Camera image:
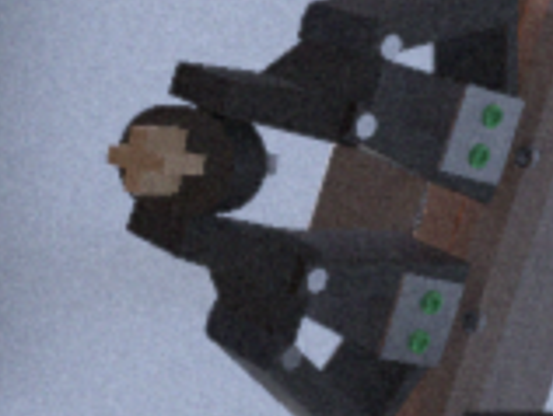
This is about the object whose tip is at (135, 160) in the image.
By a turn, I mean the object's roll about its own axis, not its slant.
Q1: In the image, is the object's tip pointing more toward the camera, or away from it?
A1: toward
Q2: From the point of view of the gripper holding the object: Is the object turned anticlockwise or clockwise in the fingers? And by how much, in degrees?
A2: clockwise, 9°
